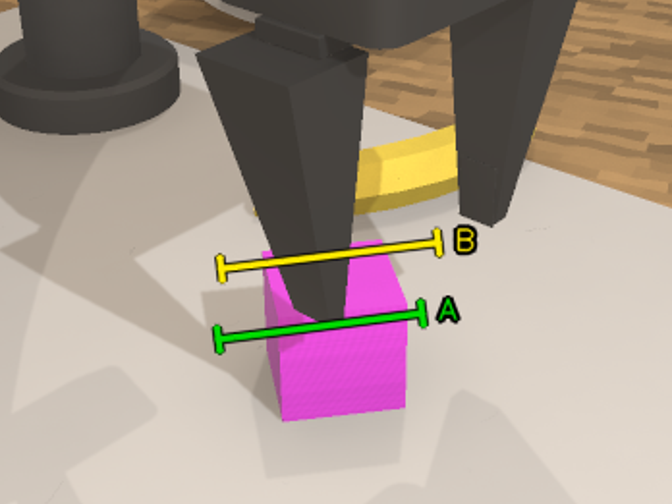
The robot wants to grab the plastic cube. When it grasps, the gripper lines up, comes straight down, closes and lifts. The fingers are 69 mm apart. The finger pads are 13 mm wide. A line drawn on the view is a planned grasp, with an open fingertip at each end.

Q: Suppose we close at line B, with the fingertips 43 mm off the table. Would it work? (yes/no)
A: no
